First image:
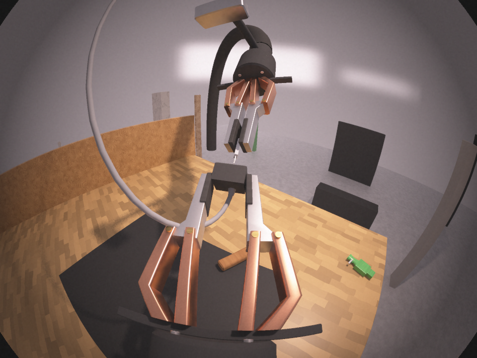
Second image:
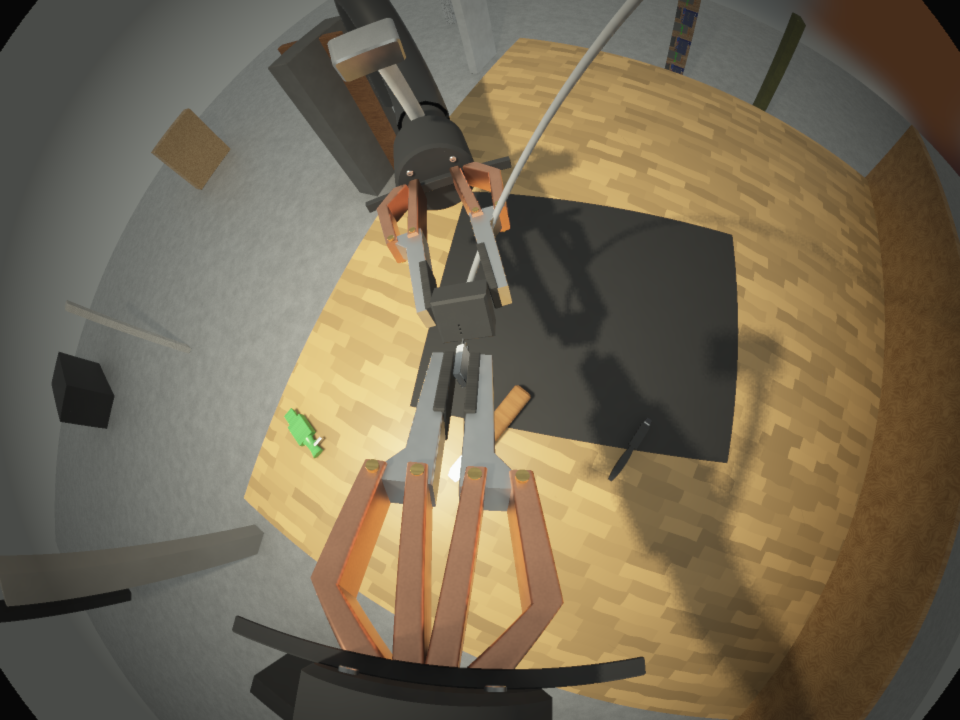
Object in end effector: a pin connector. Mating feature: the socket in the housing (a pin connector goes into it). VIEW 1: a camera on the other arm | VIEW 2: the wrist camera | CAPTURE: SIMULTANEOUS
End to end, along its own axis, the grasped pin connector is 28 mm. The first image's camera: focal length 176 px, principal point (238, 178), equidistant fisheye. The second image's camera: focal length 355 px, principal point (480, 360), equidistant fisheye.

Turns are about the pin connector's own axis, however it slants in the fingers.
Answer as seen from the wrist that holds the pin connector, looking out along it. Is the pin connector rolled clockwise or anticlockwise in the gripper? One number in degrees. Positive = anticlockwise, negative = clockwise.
26
